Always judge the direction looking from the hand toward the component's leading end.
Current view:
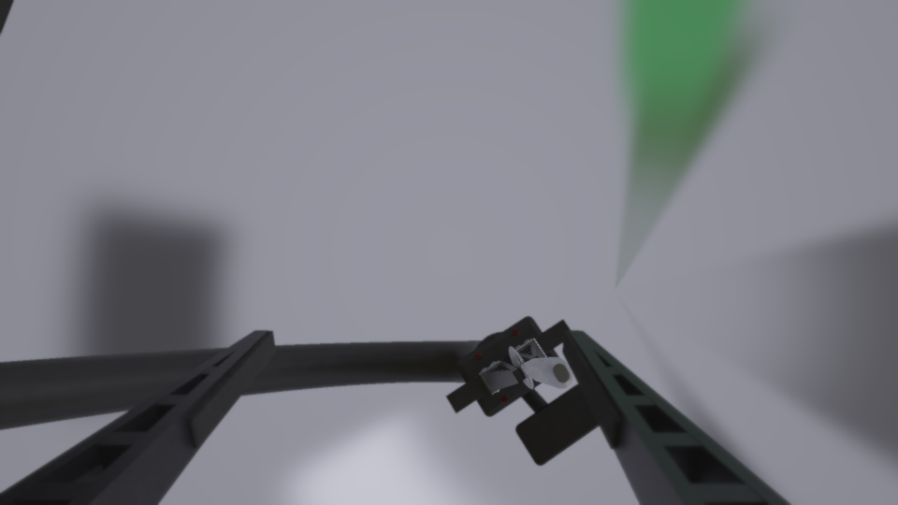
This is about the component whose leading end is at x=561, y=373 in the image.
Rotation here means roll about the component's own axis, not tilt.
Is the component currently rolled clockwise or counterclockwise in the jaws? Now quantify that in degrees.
Counterclockwise, 6°

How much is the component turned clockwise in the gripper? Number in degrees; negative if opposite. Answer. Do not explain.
-6
